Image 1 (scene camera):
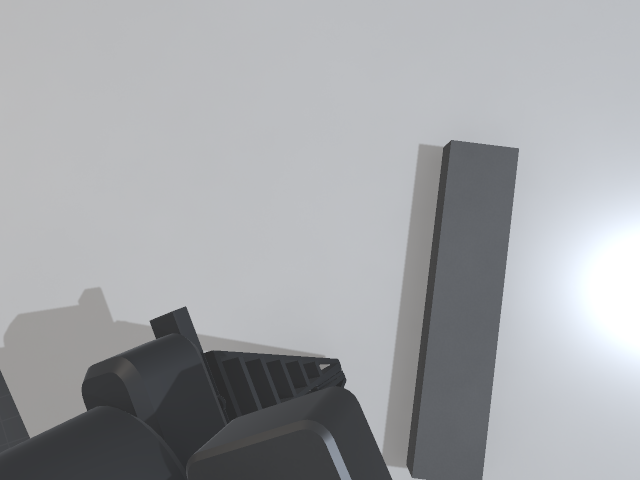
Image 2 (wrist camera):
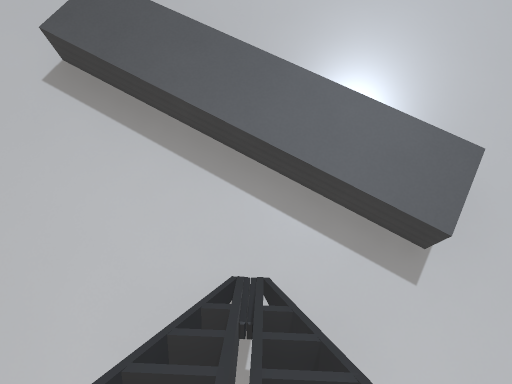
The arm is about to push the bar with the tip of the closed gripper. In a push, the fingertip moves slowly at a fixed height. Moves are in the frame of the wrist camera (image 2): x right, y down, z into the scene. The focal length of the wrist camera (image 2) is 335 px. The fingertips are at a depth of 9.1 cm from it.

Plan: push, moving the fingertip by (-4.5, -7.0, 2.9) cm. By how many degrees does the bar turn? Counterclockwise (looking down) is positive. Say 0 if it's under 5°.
-7

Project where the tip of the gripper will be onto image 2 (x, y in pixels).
(125, 66)

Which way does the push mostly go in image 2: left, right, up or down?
up

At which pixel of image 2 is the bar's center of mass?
(242, 97)
